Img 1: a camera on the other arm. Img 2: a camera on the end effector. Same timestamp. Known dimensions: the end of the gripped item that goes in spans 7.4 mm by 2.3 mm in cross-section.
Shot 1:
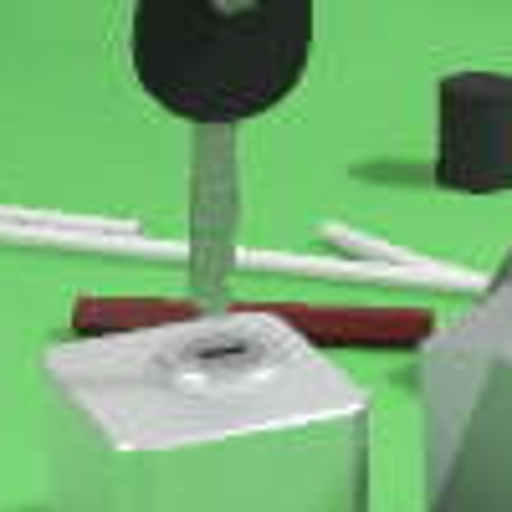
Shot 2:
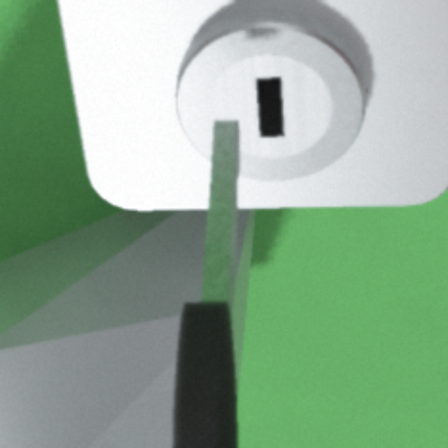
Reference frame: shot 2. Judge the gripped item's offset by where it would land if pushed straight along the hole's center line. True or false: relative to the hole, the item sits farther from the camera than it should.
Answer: False

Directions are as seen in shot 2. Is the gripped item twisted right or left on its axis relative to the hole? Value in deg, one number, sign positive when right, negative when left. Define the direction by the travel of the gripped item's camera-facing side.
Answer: +1

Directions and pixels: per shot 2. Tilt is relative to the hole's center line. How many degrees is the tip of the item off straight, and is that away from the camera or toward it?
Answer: 3°, toward the camera

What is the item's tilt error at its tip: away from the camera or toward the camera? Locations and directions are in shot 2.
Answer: The tip is off by 3° toward the camera.
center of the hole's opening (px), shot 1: x=223, y=352
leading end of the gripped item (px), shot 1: x=212, y=317
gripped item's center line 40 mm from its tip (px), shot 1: x=221, y=58
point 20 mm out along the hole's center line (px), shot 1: x=220, y=229
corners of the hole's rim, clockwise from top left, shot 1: x=196, y=353, x=243, y=344, x=250, y=351, x=202, y=360
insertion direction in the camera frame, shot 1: [-0.04, 0.86, 0.50]
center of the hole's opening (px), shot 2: x=270, y=107
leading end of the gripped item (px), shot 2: x=228, y=128
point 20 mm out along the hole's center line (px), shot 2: x=264, y=228
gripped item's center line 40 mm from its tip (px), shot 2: x=211, y=428
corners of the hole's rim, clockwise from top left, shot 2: x=255, y=77, x=281, y=76, x=285, y=136, x=259, y=137
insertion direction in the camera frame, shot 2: [0.00, -0.75, 0.66]
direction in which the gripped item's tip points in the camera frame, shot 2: [-0.01, -0.78, 0.62]
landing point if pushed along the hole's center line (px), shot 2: x=231, y=83
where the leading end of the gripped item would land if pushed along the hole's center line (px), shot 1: x=213, y=365
